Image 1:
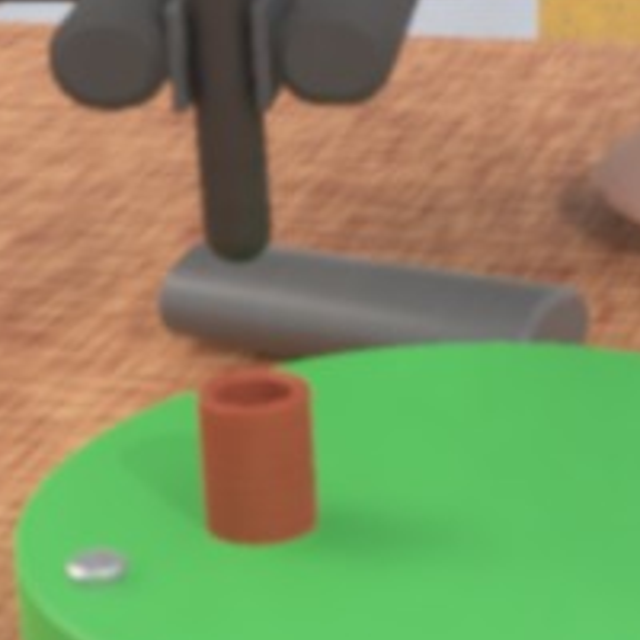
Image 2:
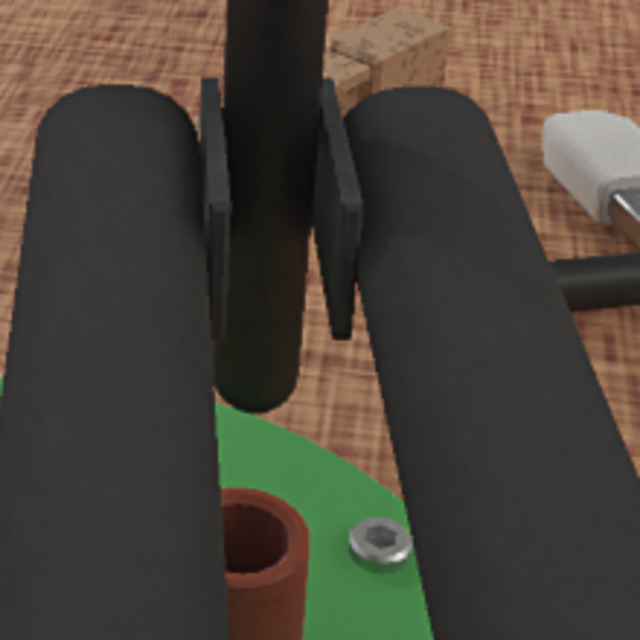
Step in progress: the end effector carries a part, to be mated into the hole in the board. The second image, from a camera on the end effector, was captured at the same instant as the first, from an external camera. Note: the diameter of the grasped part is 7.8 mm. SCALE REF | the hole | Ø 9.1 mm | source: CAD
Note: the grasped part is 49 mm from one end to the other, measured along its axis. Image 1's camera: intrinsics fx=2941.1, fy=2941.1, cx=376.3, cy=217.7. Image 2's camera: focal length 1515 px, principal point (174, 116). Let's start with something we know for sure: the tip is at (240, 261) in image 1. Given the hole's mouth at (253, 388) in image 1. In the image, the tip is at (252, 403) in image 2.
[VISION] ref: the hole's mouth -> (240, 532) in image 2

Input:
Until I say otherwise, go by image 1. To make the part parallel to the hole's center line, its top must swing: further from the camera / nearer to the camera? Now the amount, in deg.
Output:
0°
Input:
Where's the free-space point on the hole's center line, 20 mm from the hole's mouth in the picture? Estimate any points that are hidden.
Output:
(242, 219)
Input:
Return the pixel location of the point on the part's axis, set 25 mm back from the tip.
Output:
(223, 43)
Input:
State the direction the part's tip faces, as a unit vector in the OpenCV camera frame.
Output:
[0.06, 0.95, 0.31]
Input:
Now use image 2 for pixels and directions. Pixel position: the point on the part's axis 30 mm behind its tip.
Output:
(271, 101)
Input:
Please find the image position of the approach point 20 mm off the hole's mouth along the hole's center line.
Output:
(248, 358)
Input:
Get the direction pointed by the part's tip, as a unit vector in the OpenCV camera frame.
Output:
[-0.02, 0.88, 0.47]
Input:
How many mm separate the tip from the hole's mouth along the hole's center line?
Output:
15.1 mm
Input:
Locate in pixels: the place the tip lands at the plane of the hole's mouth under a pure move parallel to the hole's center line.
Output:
(246, 532)
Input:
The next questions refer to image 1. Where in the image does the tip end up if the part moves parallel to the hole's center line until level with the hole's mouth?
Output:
(248, 388)
